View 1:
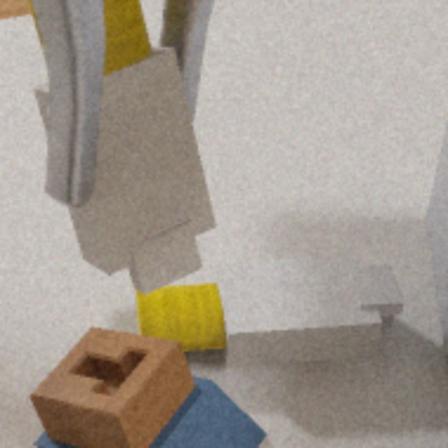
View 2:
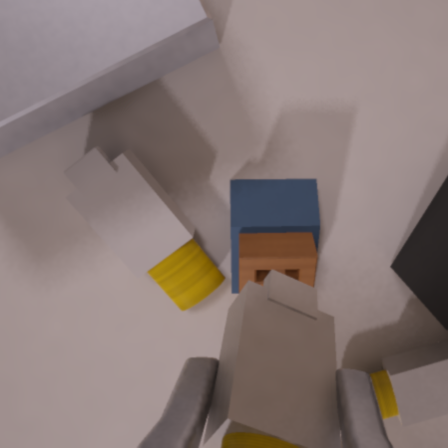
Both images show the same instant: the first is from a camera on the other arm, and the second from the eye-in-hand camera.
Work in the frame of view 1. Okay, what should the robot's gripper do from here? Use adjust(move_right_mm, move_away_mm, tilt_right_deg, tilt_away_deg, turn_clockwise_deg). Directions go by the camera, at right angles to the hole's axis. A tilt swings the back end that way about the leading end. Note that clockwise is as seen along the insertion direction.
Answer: adjust(-14.1, 12.1, -5, -7, -26)

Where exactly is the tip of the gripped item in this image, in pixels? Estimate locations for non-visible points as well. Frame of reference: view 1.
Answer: (157, 273)

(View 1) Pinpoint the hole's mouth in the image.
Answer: (103, 367)

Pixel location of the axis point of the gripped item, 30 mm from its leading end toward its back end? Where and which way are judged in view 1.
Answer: (109, 93)

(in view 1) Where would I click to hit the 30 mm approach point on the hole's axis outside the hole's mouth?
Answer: (46, 229)

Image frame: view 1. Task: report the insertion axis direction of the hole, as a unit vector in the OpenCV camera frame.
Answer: [0.34, 0.80, 0.49]

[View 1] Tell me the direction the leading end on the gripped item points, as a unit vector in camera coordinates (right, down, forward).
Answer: [0.28, 0.88, 0.39]

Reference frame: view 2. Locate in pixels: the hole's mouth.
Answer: (277, 287)

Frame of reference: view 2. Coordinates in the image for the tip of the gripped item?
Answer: (282, 293)

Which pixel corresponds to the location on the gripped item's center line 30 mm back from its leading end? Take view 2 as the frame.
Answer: (273, 429)

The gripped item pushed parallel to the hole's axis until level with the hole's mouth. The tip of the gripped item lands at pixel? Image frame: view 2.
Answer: (273, 232)

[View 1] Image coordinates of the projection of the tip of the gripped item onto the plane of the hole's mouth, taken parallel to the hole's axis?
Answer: (194, 378)
